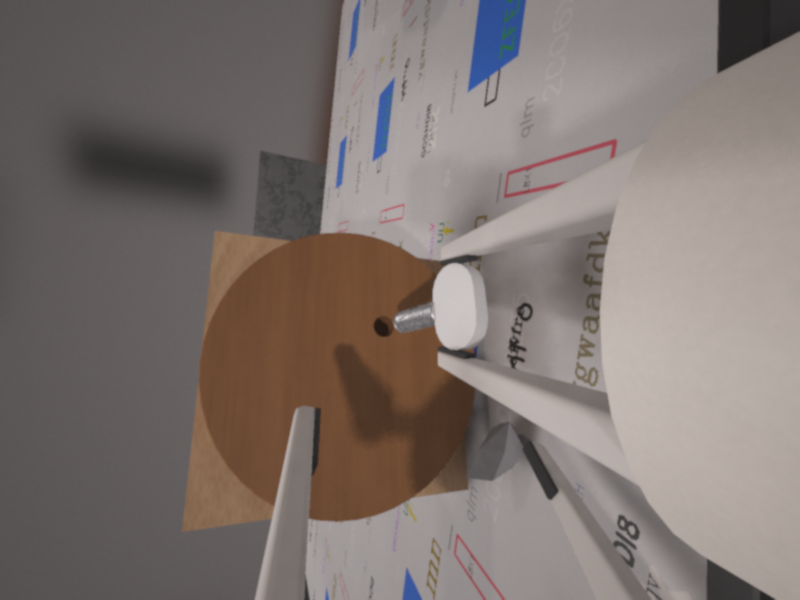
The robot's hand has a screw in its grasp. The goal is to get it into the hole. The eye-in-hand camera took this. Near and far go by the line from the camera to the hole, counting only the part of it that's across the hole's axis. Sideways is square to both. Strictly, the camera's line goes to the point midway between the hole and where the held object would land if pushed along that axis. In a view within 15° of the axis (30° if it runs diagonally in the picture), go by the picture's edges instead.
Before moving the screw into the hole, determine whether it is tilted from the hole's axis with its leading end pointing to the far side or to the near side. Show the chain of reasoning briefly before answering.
Leading end at (402, 322)
50 mm back along its center line: (479, 300)
If it were straight, that would be at (459, 296)
The difference has a component of 17.9 px to the far side
At about 2.34 px/mm, that's 17.9 / 2.34 = 7.6 mm
Its rear end leans asin(7.6 / 50) = 9° that way, so its leading end points to the near side
Answer: Near side

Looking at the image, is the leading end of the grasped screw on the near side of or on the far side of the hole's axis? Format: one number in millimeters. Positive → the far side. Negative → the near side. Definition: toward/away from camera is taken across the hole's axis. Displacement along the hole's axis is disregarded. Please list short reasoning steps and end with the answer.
Leading end at (402, 322), hole at (383, 326)
Gap along the axis ≈ 18.8 mm
Pushed straight in, it lands at (387, 328)
Its miss has a component of 2.5 px to the far side
Scale that way ≈ 1.81 px/mm
Offset = 2.5 / 1.81 = 1.4 mm
Answer: 1.4

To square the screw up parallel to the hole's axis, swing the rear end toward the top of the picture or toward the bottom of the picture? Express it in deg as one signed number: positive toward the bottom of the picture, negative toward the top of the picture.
-5

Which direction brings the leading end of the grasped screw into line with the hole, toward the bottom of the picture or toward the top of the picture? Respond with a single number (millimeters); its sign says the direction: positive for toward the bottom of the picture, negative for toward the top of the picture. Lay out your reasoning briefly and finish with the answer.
Leading end at (402, 322), hole at (383, 326)
Gap along the axis ≈ 18.8 mm
Pushed straight in, it lands at (387, 328)
Its miss has a component of 3.6 px toward the bottom of the picture
Scale that way ≈ 1.96 px/mm
Offset = 3.6 / 1.96 = 1.8 mm
Answer: -1.8

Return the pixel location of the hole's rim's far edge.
(392, 322)

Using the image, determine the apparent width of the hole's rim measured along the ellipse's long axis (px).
21

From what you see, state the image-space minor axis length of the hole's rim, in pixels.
20

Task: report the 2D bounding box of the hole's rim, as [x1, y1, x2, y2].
[373, 316, 393, 337]

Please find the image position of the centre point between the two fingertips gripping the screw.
(444, 305)

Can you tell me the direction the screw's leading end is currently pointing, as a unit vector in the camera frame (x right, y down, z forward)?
[-0.55, 0.20, 0.81]

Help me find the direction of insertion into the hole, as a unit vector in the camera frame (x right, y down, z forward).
[-0.39, 0.23, 0.89]

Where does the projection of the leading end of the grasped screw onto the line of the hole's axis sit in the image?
(397, 319)
